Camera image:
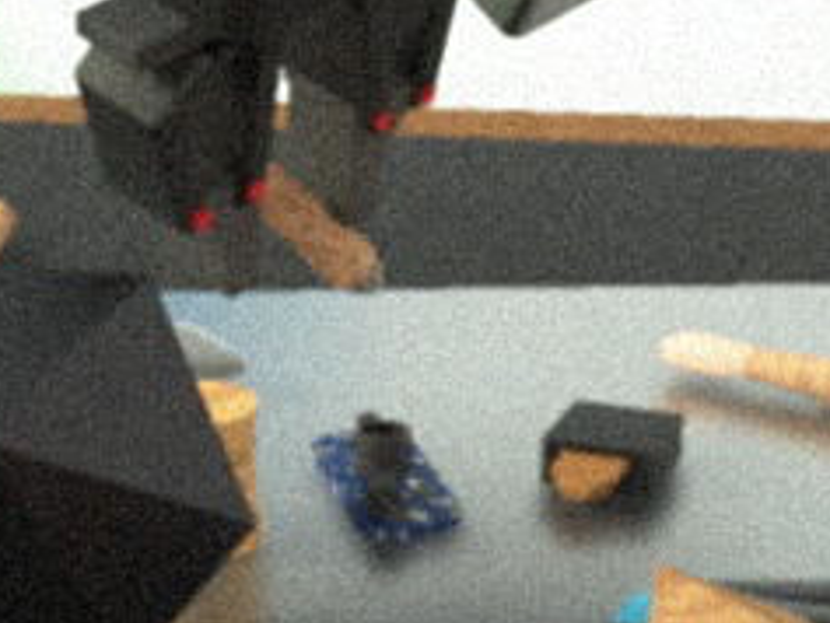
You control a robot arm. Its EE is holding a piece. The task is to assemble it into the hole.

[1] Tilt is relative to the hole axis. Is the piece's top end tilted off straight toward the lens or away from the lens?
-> Toward the lens, 34 degrees.
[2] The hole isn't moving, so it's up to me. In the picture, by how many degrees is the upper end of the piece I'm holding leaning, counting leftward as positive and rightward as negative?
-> 34°
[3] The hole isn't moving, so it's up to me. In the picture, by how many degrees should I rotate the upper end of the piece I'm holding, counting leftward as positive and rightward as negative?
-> -34°
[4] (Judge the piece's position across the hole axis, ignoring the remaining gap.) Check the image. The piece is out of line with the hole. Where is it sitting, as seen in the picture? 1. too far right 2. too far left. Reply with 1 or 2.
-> 2
